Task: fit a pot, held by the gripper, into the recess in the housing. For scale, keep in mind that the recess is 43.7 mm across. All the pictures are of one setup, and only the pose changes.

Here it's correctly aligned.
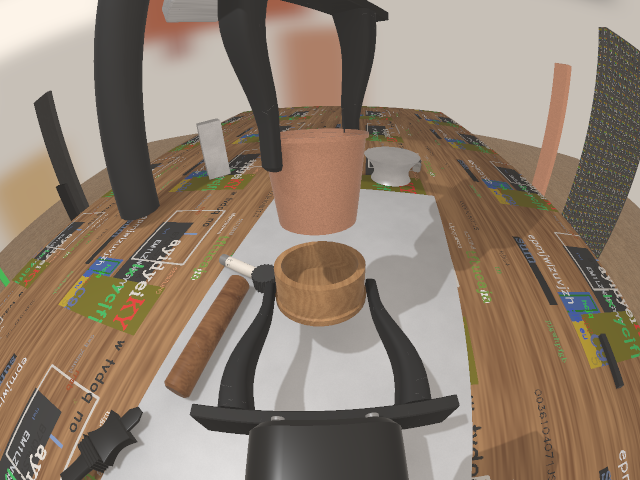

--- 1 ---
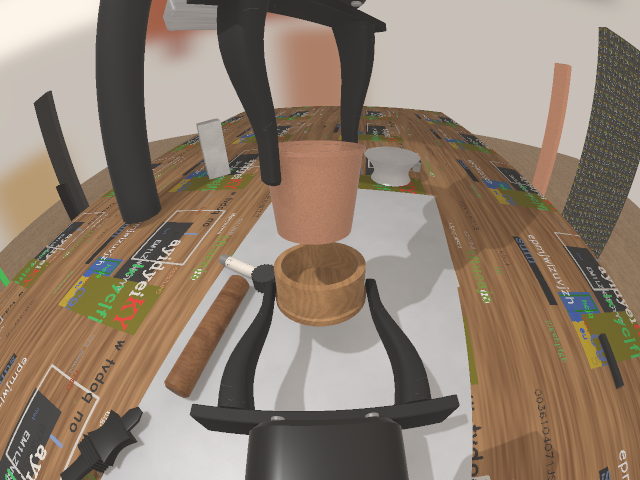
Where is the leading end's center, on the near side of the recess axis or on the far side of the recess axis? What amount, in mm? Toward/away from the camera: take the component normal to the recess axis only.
Far side, 2.7 mm
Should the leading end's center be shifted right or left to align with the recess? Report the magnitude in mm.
Right, 2.1 mm

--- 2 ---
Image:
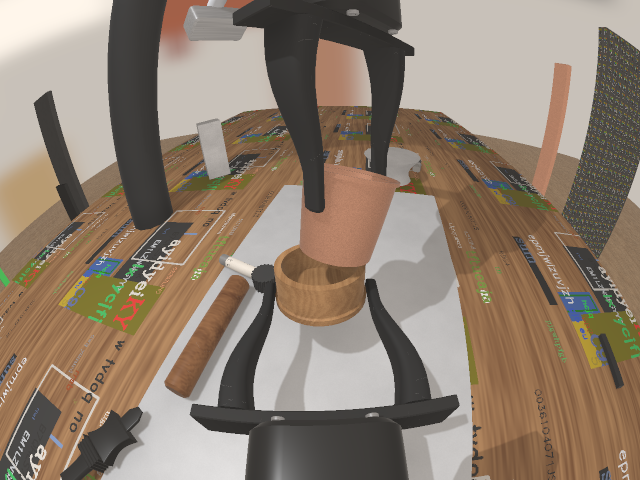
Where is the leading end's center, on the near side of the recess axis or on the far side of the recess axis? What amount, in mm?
Far side, 0.6 mm
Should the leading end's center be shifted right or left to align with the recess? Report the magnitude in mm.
Left, 8.9 mm

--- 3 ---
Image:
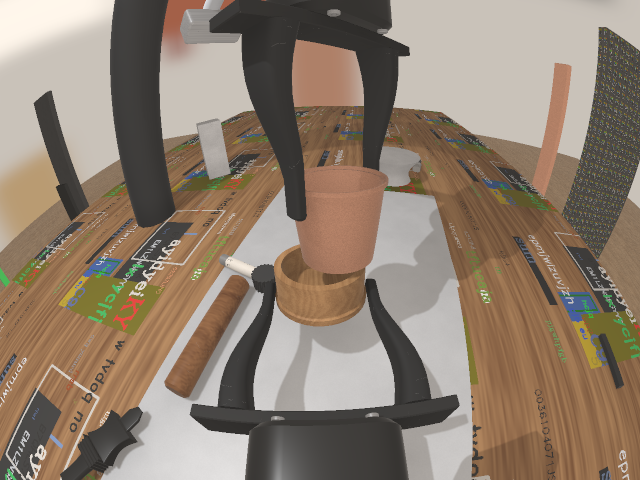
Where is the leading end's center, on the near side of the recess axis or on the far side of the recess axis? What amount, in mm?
Far side, 1.9 mm
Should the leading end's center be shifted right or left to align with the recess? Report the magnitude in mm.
Left, 10.4 mm

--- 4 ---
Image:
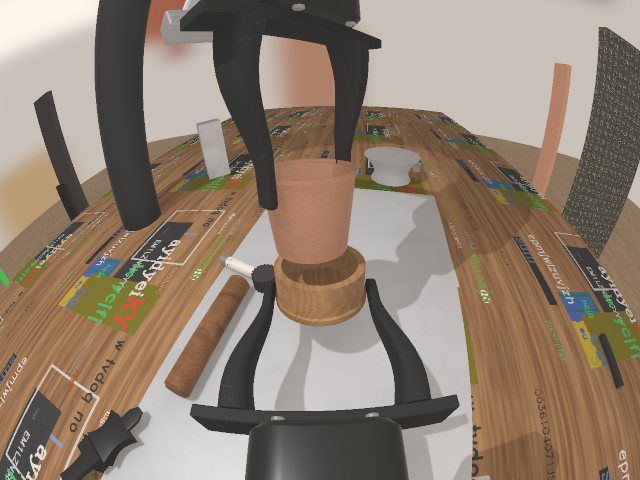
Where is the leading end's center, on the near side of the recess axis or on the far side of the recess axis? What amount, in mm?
Far side, 4.3 mm
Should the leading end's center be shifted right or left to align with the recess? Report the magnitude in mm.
Right, 4.0 mm

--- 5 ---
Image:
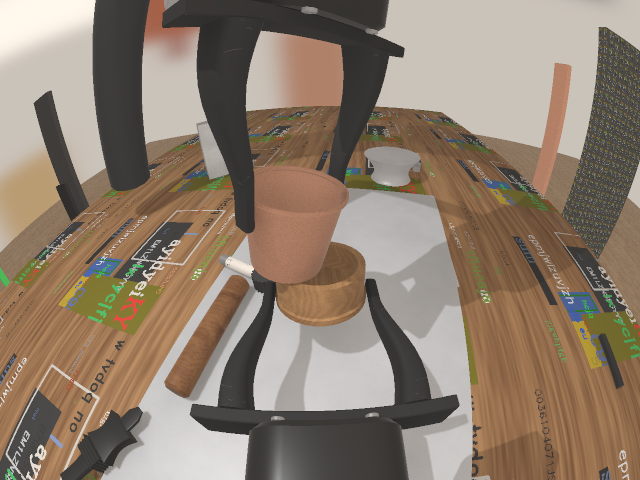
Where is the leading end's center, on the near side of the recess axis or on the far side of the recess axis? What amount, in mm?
Near side, 0.6 mm
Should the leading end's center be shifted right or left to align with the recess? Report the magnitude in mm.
Right, 18.3 mm

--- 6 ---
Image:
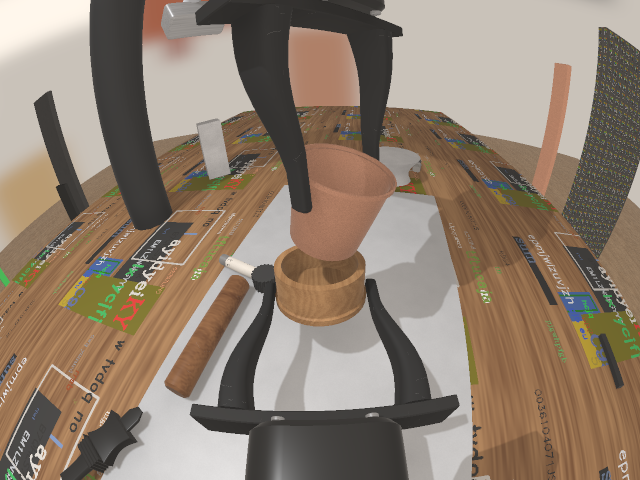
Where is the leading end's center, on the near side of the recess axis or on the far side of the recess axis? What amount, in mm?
Far side, 7.3 mm
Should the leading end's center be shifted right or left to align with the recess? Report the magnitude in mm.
Left, 3.6 mm

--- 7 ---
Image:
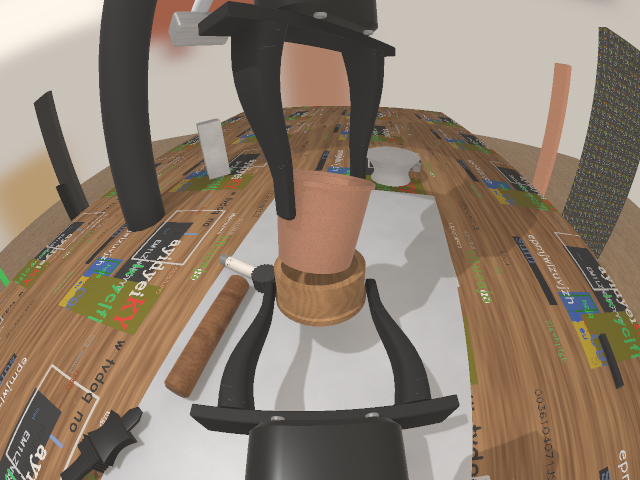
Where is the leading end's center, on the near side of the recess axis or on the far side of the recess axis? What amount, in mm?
Near side, 2.3 mm
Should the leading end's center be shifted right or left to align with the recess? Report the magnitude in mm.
Right, 2.4 mm
